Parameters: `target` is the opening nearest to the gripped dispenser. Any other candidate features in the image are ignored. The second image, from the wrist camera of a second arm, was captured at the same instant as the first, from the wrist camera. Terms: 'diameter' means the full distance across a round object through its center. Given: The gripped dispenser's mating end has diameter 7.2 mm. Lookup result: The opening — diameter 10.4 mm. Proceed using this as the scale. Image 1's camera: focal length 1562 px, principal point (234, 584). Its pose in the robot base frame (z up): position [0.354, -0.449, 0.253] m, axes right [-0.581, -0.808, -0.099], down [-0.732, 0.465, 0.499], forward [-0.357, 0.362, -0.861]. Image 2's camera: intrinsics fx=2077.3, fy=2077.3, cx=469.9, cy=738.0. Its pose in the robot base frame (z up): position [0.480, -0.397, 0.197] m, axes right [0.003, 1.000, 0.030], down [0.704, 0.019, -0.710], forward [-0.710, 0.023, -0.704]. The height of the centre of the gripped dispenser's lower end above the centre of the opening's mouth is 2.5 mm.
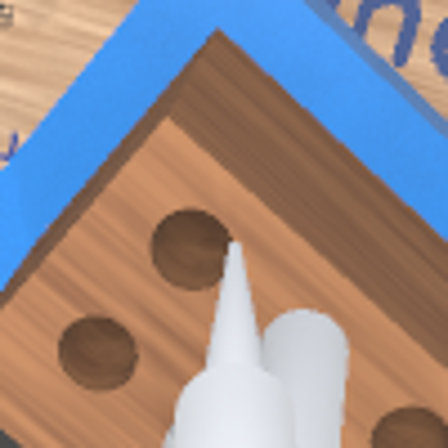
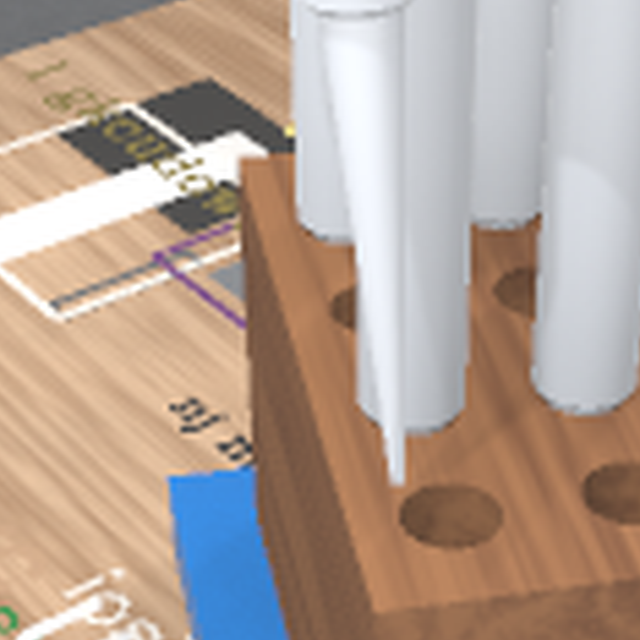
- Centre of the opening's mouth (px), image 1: (192, 250)
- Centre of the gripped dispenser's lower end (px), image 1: (234, 247)
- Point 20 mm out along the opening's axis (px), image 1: (170, 306)
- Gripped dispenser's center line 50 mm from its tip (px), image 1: (235, 423)
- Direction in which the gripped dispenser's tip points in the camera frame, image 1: [0.00, -0.51, 0.86]
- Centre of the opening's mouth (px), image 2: (451, 515)
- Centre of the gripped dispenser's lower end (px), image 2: (398, 480)
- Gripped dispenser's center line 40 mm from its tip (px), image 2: (367, 90)
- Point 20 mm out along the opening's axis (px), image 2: (456, 344)
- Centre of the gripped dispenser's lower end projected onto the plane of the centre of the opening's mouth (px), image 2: (398, 501)
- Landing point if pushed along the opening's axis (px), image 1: (237, 240)
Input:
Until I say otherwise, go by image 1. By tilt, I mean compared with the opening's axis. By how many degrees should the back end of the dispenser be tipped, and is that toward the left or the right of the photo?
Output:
6°, toward the left.
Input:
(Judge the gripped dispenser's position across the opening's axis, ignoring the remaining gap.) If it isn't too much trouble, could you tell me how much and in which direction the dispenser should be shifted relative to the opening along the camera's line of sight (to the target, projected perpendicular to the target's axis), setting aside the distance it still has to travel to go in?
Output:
3.1 mm away from the camera
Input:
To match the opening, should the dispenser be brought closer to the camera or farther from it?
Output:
Farther
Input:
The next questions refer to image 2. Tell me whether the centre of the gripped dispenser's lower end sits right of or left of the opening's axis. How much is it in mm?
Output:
Left, 5.3 mm
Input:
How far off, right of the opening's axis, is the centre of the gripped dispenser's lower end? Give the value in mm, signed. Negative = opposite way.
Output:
-5.3
